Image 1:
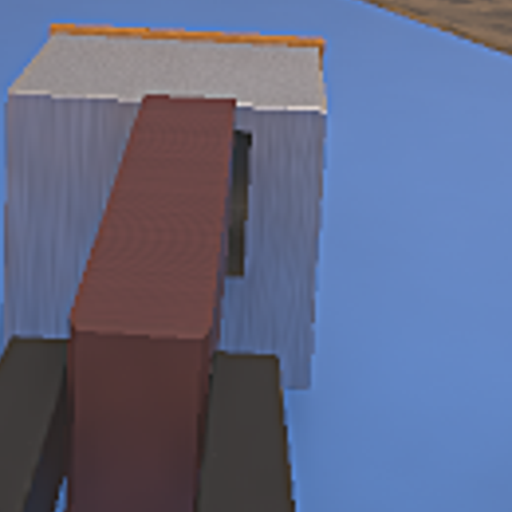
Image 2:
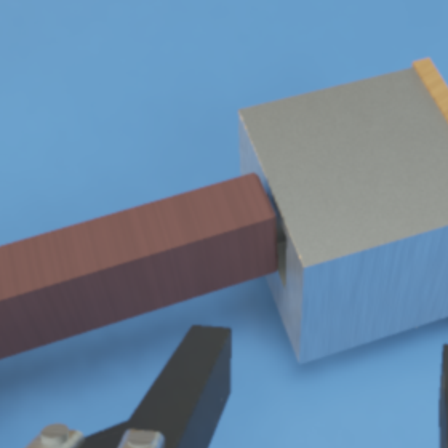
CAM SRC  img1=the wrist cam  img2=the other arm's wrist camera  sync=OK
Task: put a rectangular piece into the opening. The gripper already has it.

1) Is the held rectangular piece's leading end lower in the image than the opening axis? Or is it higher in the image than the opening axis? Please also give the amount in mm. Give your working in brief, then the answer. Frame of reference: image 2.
Leading end at [269, 222], opening at [276, 242]
Gap along the axis ≈ 1.5 mm
Pushed straight in, it lands at [273, 220]
Its miss has a component of 21.6 px up in the image
Scale that way ≈ 3.09 px/mm
Offset = 21.6 / 3.09 = 7.0 mm
Answer: Higher, 7.0 mm
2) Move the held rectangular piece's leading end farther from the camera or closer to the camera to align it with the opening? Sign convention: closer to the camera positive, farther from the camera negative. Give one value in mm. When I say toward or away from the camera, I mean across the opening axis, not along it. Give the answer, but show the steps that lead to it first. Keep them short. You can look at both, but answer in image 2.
Image 2: leading end at [269, 222], opening at [276, 242]
Image 1: leading end at [187, 167], opening at [201, 202]
Let g be the gap along the axis, d the offset away from image 2's camera, and s the offset downward in image 2
s ≈ -7.0 mm
In image 2 it looks 0.6 mm out along the axis: 0.98 g + 0.18 d = 0.6
In image 1 it looks -6.6 mm out along the axis: 0.3 g + 0.85 d + 0.43 s = -6.6
Solving: g = 1.5 mm, d = -4.7 mm
Answer: -4.7
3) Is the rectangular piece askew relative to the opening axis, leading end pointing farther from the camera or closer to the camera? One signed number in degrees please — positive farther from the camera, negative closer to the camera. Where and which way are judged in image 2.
-2
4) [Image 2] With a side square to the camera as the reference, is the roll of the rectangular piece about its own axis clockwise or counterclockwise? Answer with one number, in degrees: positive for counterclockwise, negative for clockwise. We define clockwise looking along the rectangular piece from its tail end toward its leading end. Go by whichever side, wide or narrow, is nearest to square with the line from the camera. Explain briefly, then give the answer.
Across its leading end, its midline runs from [261, 202] to [277, 241]
Square to the camera, that would run from [261, 197] to [276, 246]
So it's rolled about 34° counterclockwise
Answer: 34
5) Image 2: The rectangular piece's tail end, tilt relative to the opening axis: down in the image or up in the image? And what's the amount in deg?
Down, 1°
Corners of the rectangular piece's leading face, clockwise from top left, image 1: [150, 98], [229, 103], [223, 235], [145, 230]
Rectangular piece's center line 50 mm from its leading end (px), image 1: [169, 258]
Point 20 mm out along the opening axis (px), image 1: [196, 233]
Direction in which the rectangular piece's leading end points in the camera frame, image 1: [0.11, -0.23, 0.97]
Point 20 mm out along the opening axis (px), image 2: [217, 259]
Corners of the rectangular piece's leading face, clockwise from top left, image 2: [259, 176], [275, 215], [278, 265], [263, 227]
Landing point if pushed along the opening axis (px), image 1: [187, 165]
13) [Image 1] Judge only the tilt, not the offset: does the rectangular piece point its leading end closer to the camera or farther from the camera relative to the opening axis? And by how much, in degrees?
Closer, 2°
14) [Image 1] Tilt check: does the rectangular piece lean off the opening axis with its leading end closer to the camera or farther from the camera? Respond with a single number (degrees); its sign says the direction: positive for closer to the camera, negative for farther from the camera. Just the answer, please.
2
